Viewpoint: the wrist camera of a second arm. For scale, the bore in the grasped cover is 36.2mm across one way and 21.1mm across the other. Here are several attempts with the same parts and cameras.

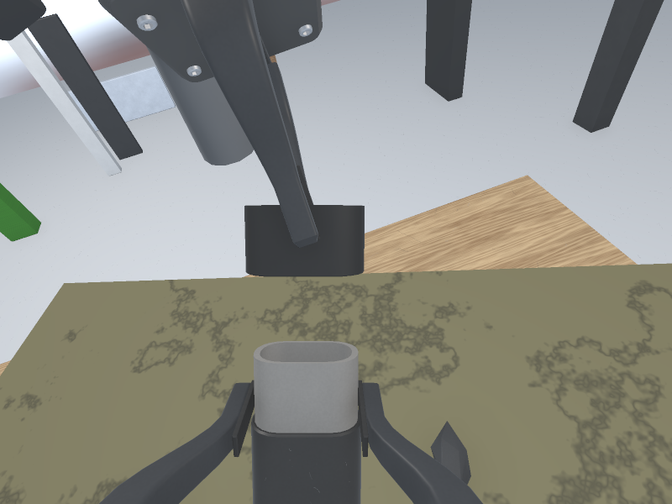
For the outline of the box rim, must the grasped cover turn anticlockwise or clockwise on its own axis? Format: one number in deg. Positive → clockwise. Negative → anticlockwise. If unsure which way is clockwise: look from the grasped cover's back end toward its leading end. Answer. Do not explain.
0
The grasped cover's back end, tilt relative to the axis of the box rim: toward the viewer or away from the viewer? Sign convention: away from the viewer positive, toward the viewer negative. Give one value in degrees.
0
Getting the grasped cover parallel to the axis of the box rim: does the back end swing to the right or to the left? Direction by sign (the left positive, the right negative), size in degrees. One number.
0
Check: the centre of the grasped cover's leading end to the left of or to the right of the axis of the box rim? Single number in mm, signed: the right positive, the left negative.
0.0

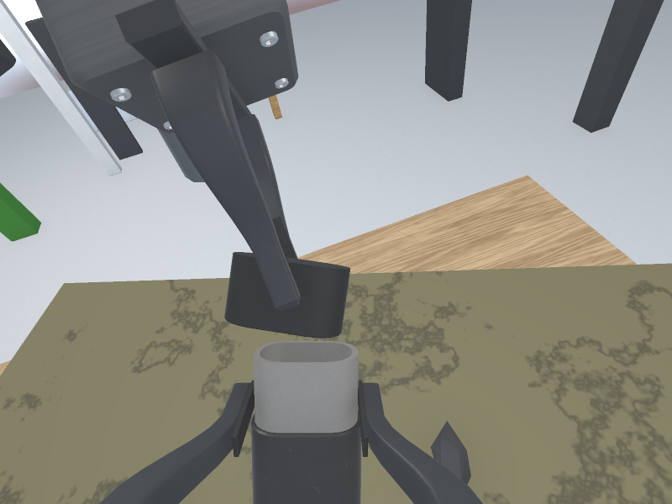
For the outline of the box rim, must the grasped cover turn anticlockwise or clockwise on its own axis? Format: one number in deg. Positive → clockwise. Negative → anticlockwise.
-4
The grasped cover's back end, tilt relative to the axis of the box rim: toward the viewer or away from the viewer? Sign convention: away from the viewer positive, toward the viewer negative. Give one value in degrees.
4
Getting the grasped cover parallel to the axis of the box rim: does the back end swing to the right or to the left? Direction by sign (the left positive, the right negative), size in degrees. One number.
8
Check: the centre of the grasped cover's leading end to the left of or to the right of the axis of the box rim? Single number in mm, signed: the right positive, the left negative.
-7.5

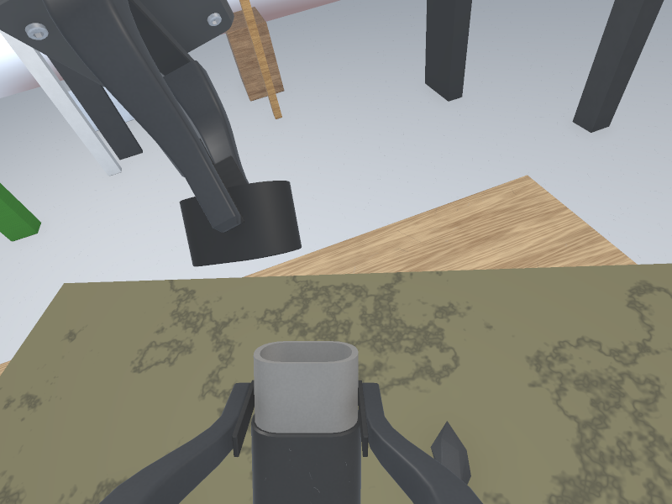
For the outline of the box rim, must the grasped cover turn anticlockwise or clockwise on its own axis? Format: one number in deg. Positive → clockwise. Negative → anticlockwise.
-30
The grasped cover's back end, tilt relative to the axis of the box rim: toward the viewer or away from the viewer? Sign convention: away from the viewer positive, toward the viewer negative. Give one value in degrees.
2
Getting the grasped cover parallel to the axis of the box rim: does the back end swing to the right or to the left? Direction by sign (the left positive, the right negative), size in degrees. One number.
-10
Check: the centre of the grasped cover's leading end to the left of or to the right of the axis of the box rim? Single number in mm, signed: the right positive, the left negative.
-19.4

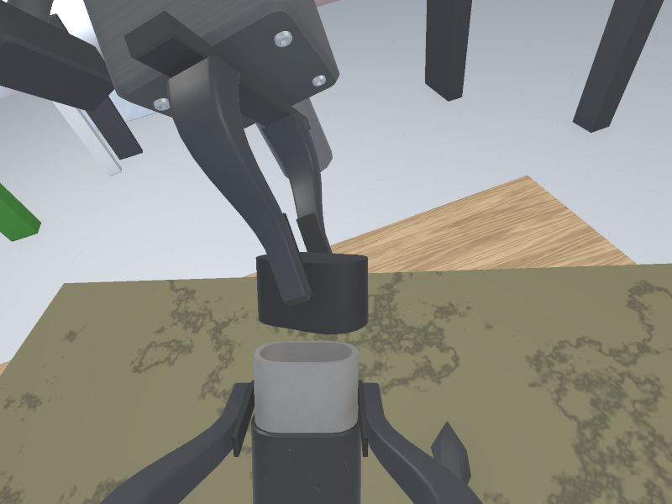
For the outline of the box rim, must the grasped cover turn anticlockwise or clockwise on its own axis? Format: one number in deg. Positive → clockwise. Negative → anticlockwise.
-29
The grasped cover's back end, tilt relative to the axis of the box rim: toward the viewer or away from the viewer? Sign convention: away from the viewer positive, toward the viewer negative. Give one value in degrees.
0
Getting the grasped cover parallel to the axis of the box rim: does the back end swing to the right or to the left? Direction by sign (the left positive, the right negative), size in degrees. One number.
-1
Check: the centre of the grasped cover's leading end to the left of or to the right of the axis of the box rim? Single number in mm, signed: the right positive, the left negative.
2.1

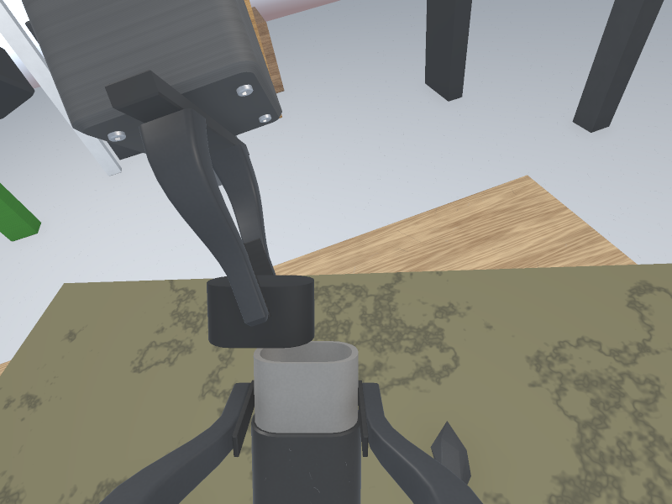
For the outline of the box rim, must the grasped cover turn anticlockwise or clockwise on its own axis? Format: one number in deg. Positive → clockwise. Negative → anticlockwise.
0
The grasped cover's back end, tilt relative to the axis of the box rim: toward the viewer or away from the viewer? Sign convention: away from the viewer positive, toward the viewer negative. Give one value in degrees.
0
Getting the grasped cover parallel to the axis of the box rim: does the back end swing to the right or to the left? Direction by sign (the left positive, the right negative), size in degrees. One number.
0
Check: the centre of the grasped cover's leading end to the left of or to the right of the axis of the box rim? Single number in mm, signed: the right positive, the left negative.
-15.5

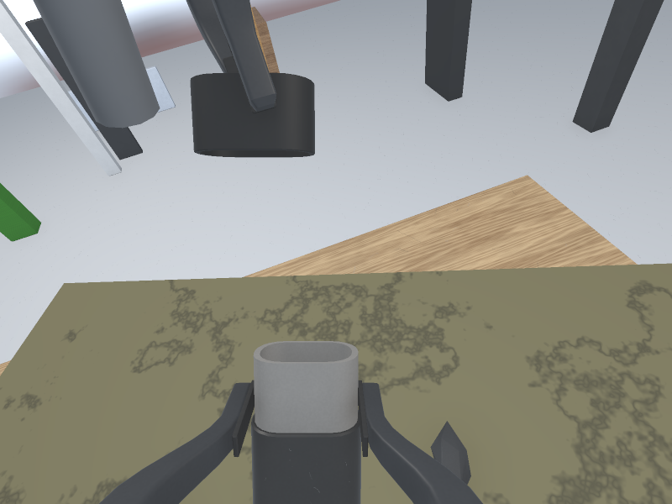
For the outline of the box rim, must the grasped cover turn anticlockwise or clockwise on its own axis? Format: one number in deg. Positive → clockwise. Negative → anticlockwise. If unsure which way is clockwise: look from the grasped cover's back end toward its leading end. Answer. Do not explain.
-2
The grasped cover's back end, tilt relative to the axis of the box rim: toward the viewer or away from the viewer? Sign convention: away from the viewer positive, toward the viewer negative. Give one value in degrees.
-3
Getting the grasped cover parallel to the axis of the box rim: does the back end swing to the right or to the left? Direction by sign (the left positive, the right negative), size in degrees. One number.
0
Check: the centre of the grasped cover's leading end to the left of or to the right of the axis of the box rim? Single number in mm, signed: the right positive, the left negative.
-15.9

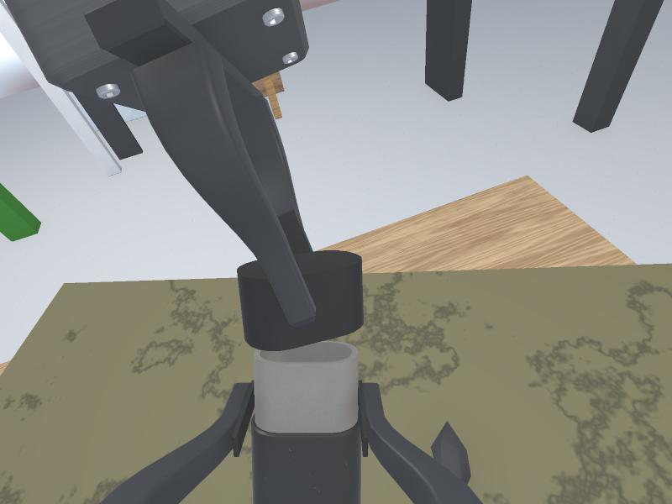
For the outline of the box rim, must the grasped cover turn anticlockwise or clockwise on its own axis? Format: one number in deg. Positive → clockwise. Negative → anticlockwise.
25
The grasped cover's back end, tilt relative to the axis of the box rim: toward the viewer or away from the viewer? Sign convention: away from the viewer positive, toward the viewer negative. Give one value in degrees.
-8
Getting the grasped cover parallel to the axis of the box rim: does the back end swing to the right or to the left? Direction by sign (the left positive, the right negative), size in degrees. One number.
-3
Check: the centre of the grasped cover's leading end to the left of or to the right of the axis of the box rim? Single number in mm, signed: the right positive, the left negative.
-0.2

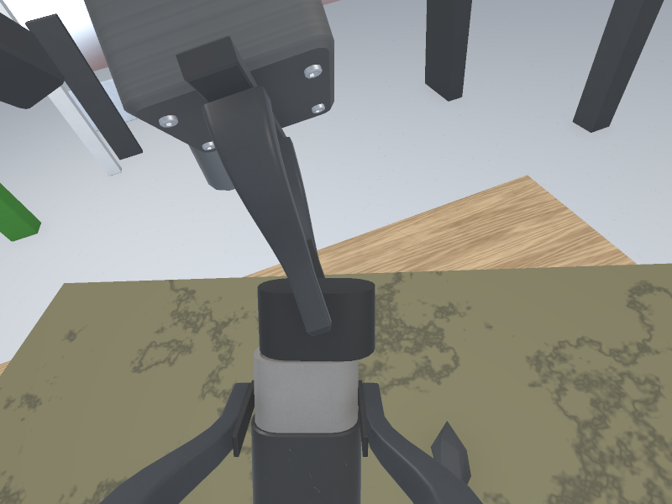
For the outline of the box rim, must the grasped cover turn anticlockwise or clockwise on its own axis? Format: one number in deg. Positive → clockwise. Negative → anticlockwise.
-3
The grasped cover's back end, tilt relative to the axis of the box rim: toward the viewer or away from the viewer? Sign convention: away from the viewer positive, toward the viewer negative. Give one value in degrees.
-1
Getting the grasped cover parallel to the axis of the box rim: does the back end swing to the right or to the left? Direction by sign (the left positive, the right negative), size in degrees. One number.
-1
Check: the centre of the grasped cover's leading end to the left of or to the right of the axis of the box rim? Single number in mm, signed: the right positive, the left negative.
3.9
